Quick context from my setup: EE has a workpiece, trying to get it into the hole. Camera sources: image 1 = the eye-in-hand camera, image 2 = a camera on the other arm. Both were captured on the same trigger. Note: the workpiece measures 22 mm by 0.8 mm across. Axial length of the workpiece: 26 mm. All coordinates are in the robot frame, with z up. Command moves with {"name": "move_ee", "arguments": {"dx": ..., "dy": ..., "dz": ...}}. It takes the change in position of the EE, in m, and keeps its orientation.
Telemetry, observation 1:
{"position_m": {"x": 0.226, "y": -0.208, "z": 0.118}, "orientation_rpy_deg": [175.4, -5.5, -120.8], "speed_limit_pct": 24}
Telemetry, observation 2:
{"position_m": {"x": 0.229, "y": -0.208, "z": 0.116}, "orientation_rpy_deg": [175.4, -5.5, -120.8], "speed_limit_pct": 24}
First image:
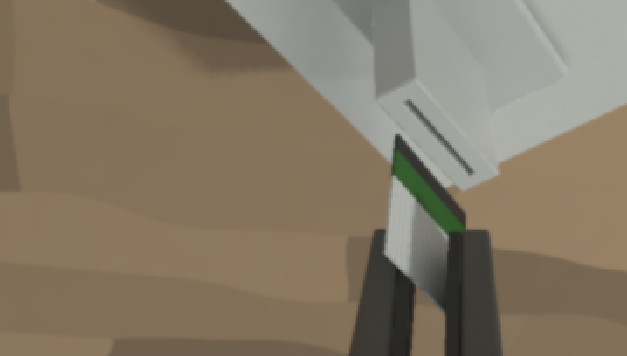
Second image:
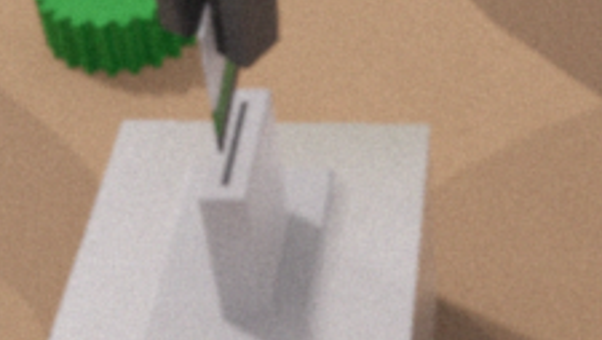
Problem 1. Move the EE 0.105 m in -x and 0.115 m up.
{"name": "move_ee", "arguments": {"dx": -0.105, "dy": 0.000, "dz": 0.115}}
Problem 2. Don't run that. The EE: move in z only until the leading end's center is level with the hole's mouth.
{"name": "move_ee", "arguments": {"dx": 0.000, "dy": 0.000, "dz": -0.010}}
